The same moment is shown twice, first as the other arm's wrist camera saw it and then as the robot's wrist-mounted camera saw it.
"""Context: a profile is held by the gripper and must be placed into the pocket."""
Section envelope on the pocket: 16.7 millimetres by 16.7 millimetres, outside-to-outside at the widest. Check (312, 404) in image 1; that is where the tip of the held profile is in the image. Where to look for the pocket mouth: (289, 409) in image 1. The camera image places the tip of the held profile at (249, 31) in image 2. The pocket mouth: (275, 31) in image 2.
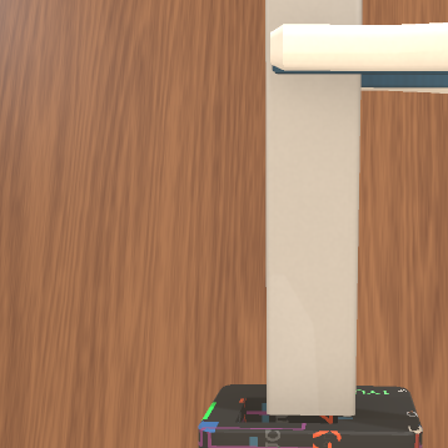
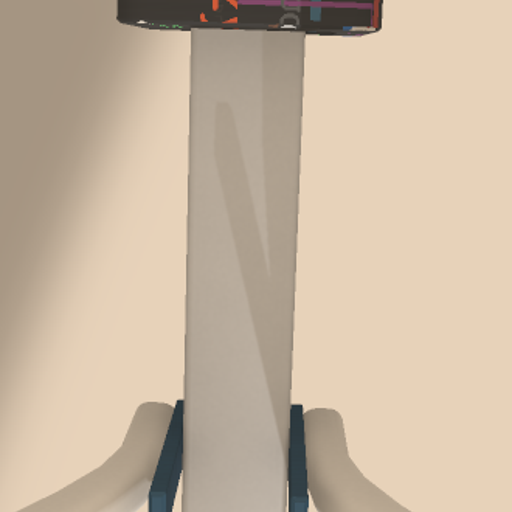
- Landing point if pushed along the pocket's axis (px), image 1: (312, 405)
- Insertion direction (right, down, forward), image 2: [0.03, -0.98, -0.19]
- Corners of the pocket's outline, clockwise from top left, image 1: (246, 397), (337, 398), (337, 423), (235, 422)
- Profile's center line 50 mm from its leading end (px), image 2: (239, 381)
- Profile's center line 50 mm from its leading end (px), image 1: (314, 111)
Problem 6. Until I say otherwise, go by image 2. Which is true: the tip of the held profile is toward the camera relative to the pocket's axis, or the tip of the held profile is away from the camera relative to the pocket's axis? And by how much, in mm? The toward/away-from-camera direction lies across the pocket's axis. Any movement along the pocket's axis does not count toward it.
Toward, 4 mm
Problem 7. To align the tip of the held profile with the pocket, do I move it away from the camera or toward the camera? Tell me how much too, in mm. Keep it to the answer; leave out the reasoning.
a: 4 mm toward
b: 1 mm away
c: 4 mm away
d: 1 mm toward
c
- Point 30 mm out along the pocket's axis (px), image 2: (267, 242)
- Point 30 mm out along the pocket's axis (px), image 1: (289, 234)
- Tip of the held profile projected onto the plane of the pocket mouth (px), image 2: (249, 30)
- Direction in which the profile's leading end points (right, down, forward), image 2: [0.03, -0.98, -0.19]
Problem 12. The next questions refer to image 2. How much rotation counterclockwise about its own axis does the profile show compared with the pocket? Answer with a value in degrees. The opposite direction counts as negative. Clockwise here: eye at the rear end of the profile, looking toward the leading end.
0
